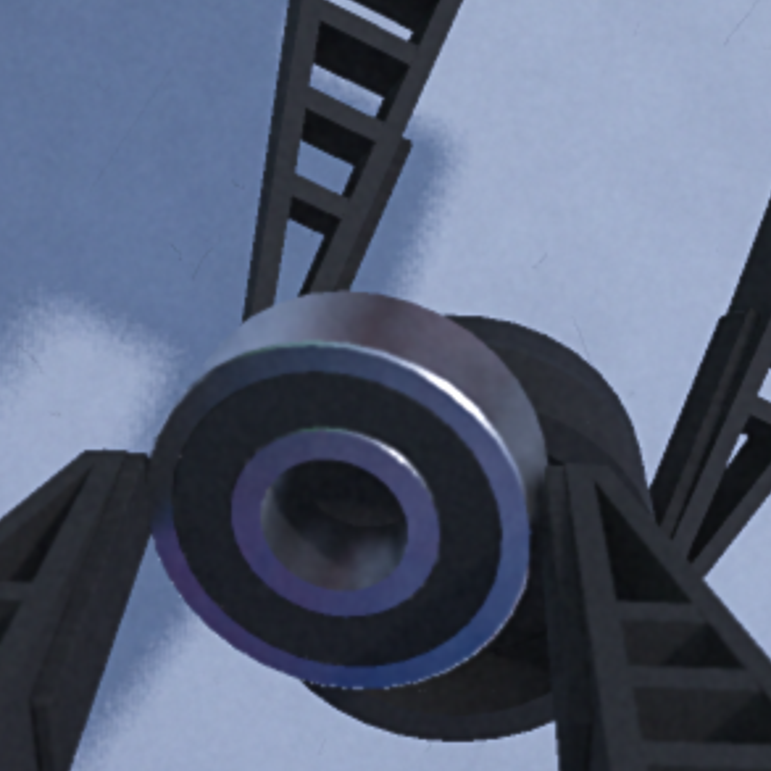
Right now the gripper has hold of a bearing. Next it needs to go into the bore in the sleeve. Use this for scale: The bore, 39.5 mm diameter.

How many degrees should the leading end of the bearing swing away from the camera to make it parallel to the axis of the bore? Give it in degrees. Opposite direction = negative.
-0.8
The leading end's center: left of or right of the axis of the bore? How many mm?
Left, 11 mm
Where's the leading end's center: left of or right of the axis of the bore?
Left
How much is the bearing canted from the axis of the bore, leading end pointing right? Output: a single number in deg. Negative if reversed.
9.3
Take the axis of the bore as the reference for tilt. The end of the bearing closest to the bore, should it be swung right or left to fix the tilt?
It should be swung left.
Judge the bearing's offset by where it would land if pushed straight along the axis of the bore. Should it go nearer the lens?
No
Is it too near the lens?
Yes
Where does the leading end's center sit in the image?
(362, 465)
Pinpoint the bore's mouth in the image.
(455, 580)
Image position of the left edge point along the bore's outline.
(285, 570)
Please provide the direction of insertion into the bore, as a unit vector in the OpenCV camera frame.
[0.03, -0.48, 0.88]
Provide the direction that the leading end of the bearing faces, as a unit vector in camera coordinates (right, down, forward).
[0.19, -0.45, 0.87]
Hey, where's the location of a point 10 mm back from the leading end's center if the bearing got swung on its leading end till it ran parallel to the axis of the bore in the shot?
(356, 514)
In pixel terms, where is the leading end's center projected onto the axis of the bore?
(454, 620)
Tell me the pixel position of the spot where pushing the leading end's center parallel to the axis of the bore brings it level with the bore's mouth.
(367, 429)
